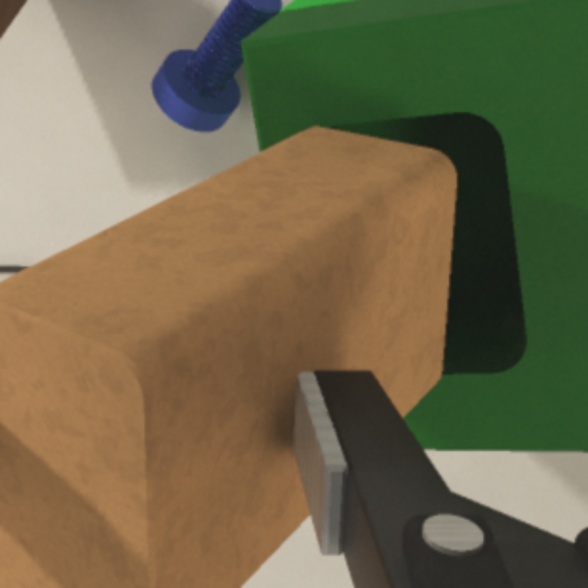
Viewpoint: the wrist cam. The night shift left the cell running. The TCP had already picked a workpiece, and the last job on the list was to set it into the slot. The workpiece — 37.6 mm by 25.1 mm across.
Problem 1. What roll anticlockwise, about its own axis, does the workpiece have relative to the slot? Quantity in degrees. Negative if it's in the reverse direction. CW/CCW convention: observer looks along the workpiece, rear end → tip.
-11.3
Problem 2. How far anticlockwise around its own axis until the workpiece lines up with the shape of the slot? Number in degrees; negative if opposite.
11.3
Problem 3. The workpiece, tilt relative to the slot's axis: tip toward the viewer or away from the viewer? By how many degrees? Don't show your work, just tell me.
6.2° toward
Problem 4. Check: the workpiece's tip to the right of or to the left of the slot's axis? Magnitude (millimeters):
6.0 mm left
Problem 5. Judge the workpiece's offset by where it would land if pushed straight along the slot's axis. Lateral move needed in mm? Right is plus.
6.0 mm
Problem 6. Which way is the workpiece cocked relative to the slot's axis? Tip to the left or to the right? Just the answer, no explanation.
right
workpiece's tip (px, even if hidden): [369, 255]
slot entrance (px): [414, 250]
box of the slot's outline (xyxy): [298, 107, 531, 376]
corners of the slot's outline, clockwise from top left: [298, 129], [499, 107], [531, 373], [338, 376]
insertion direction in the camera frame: [0.33, -0.27, 0.90]
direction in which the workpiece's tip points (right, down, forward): [0.63, -0.26, 0.73]
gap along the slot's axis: 4.9 mm
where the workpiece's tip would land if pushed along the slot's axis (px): [373, 243]
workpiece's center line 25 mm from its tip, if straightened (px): [345, 329]
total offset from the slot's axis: 6.1 mm
